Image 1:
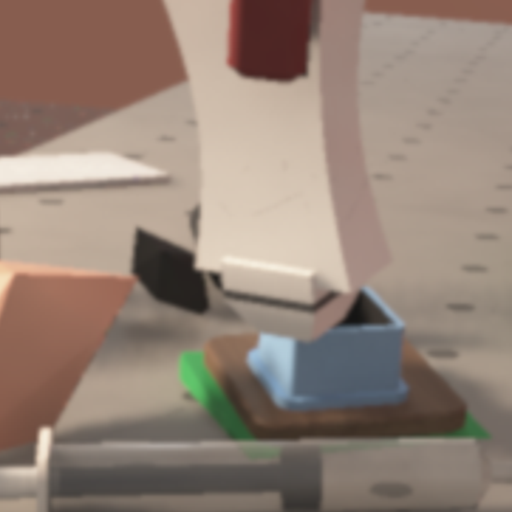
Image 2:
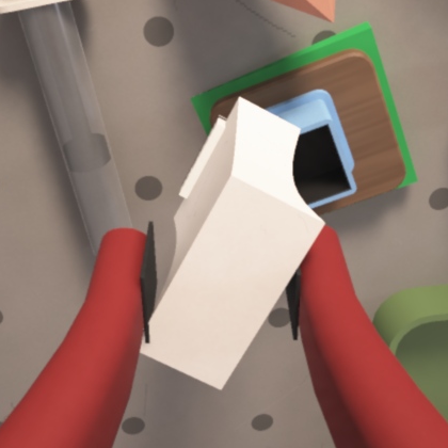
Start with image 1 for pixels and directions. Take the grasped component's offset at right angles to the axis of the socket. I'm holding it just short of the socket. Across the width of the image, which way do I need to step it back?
To the right.
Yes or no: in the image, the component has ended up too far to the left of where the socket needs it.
Yes
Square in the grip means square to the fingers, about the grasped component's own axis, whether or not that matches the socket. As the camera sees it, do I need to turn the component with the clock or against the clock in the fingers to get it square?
against
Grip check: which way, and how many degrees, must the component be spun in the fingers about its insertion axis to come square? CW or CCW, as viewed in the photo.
CCW 28.3°
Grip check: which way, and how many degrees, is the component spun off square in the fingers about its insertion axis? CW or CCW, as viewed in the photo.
CW 28.3°
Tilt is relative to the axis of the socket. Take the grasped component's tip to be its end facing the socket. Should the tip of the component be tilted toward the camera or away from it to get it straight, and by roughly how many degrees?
Toward the camera, 3.3°
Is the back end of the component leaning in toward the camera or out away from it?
toward
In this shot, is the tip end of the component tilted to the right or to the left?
It's tilted to the right.
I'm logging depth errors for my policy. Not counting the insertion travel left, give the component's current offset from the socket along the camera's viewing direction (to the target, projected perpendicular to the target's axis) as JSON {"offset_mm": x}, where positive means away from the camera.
{"offset_mm": -16.7}
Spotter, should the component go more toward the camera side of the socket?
No
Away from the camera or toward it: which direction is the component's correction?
Away from the camera.
